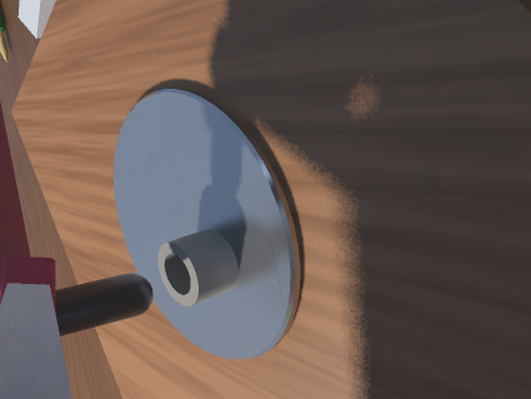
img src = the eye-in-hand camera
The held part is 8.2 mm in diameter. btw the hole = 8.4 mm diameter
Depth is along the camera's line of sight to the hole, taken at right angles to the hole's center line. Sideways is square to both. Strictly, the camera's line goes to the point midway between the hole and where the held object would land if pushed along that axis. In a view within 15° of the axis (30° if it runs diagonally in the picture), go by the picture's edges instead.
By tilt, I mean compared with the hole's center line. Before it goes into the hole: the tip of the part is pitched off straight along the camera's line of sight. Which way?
Toward the lens
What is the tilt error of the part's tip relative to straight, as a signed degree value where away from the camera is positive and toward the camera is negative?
-4°
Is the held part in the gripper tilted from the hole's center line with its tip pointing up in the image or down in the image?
Down
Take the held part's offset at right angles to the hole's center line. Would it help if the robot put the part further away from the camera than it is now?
No
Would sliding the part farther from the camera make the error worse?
Yes
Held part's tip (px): (150, 289)
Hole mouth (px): (177, 274)
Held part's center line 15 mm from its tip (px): (79, 307)
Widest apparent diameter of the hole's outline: 44 px
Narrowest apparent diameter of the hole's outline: 22 px
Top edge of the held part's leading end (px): (147, 280)
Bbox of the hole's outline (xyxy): [164, 253, 190, 294]
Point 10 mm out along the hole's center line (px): (135, 289)
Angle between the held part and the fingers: 70 degrees
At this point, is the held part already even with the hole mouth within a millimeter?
No
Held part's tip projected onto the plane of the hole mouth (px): (176, 280)
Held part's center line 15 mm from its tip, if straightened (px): (84, 314)
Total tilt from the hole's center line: 7 degrees
